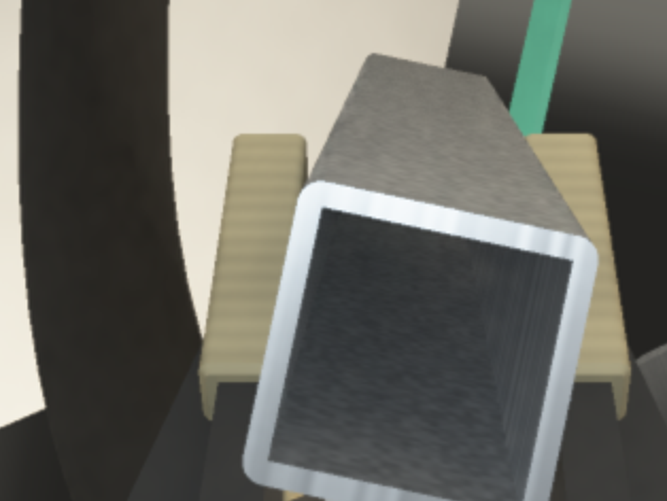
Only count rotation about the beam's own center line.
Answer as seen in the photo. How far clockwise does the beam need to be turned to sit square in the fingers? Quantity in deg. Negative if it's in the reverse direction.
-12.0
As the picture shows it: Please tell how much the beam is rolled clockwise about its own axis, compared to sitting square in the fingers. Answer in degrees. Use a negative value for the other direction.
12.0
